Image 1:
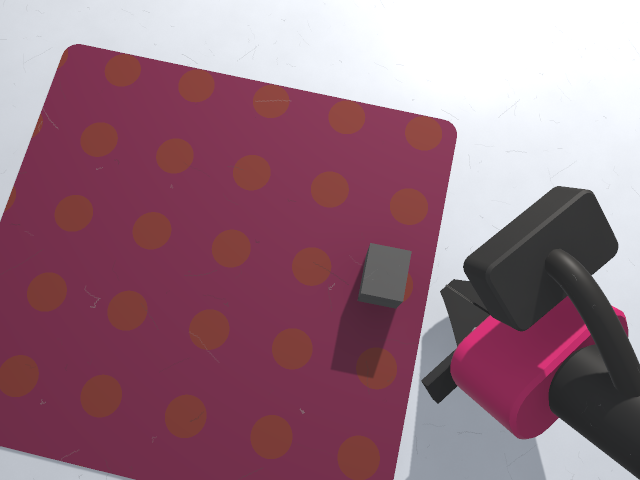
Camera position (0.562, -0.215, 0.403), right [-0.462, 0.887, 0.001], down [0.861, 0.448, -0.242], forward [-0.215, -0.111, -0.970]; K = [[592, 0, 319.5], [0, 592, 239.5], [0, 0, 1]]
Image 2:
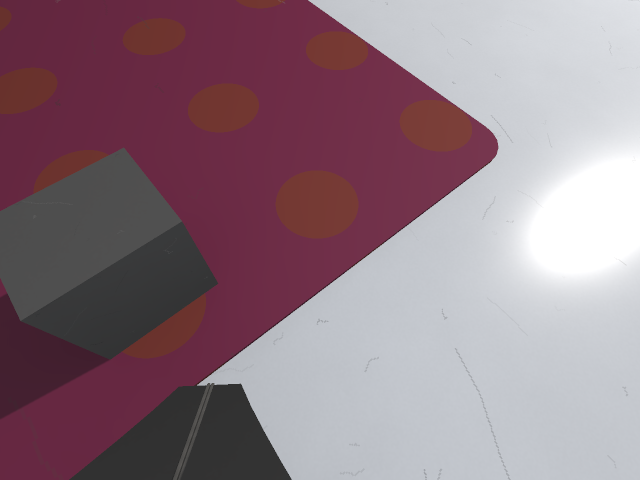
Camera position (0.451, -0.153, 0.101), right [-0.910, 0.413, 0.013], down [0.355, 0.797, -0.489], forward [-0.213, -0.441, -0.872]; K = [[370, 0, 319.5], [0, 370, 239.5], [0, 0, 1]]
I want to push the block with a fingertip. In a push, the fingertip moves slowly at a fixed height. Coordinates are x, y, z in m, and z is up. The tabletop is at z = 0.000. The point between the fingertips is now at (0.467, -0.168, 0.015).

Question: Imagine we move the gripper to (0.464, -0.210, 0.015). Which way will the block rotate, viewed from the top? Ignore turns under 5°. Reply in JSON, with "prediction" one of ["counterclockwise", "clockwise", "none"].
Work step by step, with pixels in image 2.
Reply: The push goes from (214, 409) to (179, 243).
In image 2, it goes mostly up.
The center of mass is at (116, 258). Projected to the push's height, it's at (121, 262).
The push's line passes right of the center of mass.
Pushing up, right of the center of mass, turns it counterclockwise.
Answer: {"prediction": "counterclockwise"}
